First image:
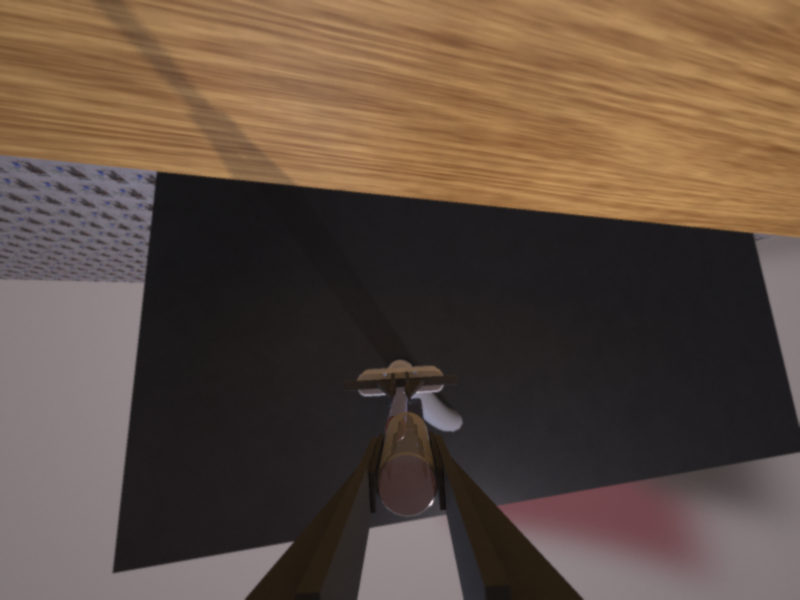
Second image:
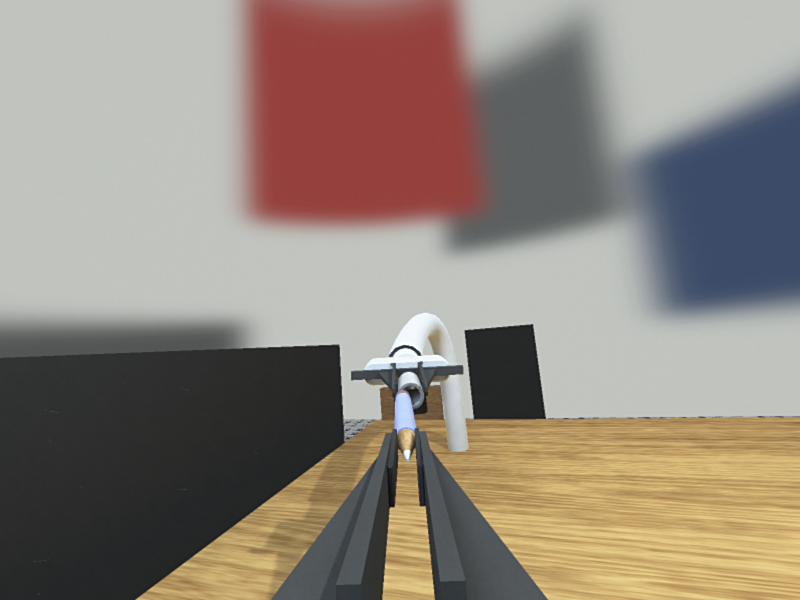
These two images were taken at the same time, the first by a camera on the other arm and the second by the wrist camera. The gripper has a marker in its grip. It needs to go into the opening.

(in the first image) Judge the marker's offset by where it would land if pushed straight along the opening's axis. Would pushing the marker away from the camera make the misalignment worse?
Yes
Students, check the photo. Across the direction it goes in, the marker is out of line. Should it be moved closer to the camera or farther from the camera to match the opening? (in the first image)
Closer
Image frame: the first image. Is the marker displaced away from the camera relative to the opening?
Yes
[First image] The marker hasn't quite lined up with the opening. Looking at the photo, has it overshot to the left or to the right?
It has overshot to the left.
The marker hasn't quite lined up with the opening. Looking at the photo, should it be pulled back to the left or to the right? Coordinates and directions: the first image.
It should be pulled back to the right.
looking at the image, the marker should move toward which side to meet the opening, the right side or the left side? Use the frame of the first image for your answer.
the right side
